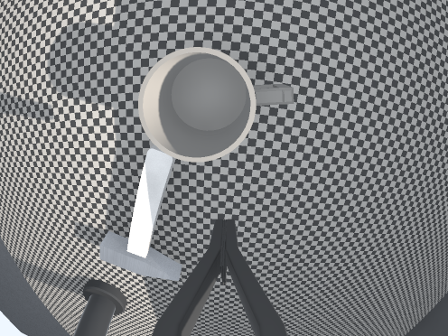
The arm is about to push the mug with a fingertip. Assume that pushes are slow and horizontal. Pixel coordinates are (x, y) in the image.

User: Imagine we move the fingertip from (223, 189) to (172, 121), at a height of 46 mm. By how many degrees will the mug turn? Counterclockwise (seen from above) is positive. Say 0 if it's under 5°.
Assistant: -32
